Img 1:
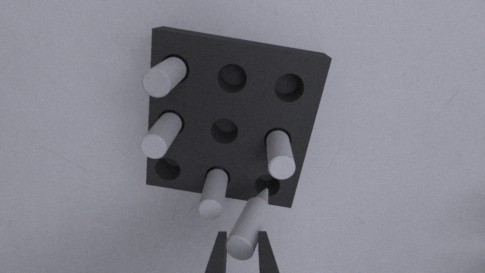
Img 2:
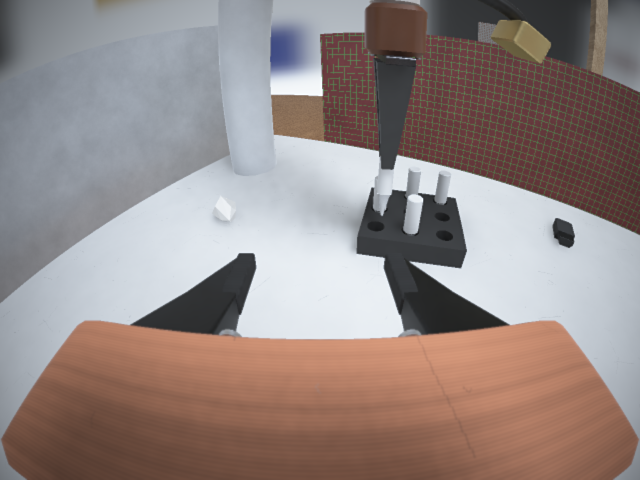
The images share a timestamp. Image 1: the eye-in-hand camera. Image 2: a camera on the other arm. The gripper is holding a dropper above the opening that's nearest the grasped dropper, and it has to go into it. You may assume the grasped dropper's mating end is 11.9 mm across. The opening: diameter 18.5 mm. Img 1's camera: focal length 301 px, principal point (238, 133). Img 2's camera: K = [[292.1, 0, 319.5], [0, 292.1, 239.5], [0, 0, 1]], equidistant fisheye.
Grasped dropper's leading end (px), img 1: (266, 189)
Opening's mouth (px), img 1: (267, 185)
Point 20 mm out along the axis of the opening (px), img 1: (268, 202)
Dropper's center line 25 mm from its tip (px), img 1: (256, 210)
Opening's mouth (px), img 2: (375, 226)
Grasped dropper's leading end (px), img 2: (381, 215)
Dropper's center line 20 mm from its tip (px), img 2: (383, 195)
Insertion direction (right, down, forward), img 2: [0.04, 0.80, 0.60]
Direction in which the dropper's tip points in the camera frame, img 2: [-0.04, 0.92, 0.38]
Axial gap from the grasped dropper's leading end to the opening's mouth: 13.2 mm
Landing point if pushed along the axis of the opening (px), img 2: (380, 225)
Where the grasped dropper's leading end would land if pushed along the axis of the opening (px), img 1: (265, 179)
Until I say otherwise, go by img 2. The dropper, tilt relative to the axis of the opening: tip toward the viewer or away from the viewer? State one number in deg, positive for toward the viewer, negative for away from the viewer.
15.2
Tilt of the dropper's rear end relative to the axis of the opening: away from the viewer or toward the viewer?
Away
